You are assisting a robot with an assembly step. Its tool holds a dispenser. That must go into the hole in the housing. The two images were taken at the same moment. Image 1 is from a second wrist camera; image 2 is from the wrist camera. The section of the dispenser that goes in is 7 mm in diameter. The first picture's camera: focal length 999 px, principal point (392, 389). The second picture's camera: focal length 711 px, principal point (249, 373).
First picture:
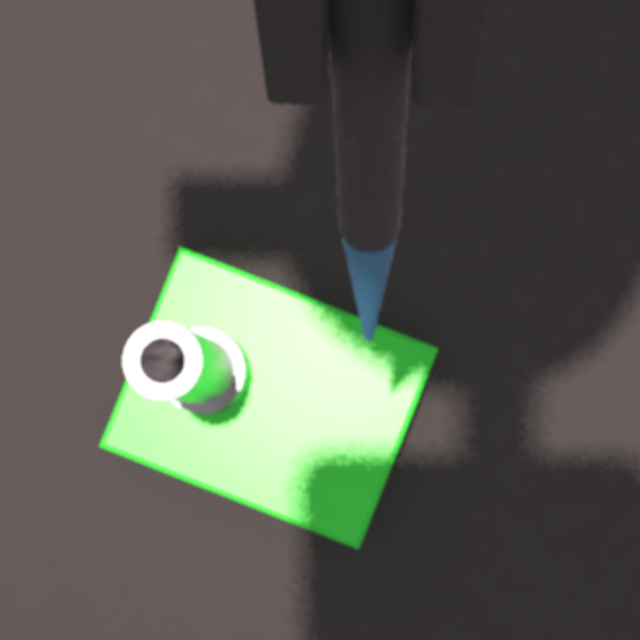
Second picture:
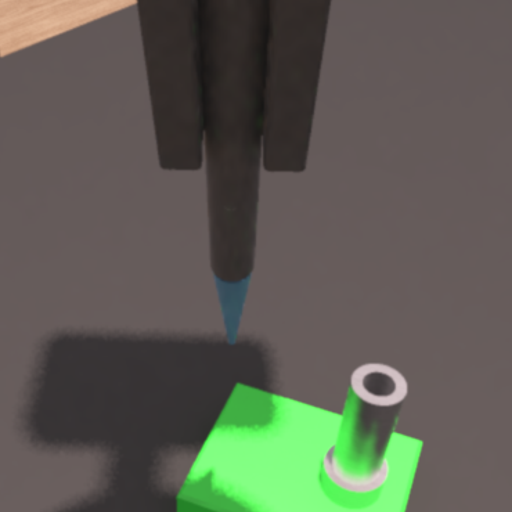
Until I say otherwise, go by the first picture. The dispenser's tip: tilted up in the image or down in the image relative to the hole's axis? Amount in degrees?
down, 21°
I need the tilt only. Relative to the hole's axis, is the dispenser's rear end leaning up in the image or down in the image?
up
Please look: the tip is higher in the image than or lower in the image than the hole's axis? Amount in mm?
higher, 2.7 mm
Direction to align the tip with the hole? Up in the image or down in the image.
down
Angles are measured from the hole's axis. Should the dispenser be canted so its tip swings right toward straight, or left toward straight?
Right
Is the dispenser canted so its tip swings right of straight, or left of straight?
Left
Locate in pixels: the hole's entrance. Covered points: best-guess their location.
(162, 360)
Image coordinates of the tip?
(368, 336)
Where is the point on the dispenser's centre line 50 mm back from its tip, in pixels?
(370, 128)
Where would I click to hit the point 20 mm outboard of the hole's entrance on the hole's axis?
(129, 352)
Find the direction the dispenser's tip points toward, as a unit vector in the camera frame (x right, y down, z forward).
[-0.03, 0.38, 0.92]
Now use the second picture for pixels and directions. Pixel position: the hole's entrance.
(379, 384)
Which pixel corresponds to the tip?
(231, 341)
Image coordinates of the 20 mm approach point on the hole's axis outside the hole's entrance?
(397, 320)
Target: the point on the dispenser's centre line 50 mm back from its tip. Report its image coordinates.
(232, 195)
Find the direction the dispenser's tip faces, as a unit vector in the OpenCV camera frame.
[-0.03, 0.38, 0.92]
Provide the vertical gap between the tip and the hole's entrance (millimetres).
14.8 mm
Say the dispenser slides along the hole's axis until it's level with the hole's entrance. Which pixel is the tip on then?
(229, 388)
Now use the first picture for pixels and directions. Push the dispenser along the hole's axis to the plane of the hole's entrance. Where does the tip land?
(371, 344)
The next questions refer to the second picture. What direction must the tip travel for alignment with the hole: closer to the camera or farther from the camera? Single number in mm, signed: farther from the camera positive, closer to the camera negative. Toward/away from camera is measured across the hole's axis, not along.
9.4
